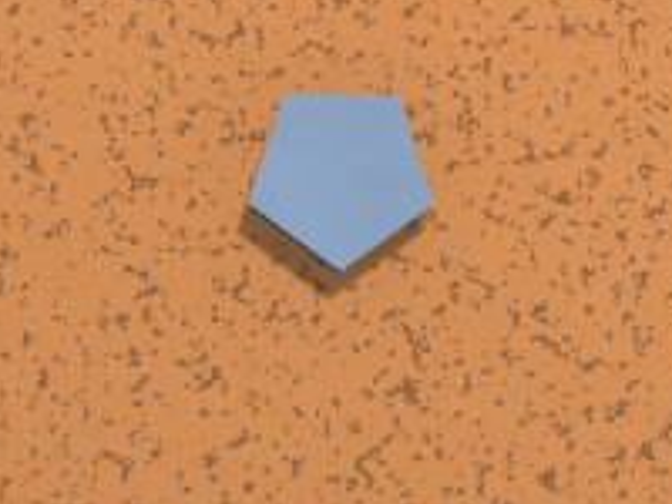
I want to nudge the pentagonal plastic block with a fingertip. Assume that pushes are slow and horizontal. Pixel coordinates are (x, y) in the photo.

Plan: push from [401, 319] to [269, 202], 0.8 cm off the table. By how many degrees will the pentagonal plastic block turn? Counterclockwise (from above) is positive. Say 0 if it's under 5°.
-55
